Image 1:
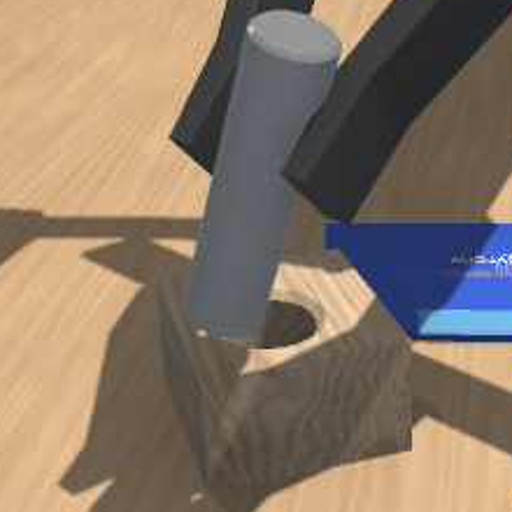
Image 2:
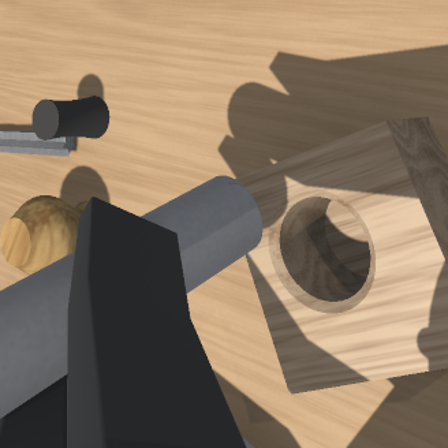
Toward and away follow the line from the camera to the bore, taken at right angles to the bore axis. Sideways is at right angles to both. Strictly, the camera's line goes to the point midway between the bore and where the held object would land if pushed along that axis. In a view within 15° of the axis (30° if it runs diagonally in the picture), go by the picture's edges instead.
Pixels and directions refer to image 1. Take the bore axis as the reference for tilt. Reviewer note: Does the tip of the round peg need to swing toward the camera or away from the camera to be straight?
The tip needs to swing 13° toward the camera.
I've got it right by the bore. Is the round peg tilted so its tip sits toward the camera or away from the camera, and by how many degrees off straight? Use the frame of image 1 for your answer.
Tip away from the camera, 13°
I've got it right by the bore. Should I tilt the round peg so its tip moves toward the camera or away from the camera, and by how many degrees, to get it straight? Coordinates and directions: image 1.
Tip toward the camera, 13°
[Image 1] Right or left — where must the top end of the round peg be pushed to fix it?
It must be pushed to the left.
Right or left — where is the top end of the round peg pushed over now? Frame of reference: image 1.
It is pushed over to the right.
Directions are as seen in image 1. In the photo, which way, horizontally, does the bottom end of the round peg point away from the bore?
Left
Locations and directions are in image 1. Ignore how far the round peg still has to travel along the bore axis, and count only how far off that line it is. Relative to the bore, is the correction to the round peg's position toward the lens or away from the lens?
Away from the lens
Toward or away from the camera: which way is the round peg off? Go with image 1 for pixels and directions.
Toward the camera
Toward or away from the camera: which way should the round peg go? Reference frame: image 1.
Away from the camera
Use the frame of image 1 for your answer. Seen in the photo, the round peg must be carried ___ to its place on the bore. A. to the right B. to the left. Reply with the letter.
A
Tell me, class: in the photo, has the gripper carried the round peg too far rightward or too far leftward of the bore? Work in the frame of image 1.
It has carried it too far leftward.
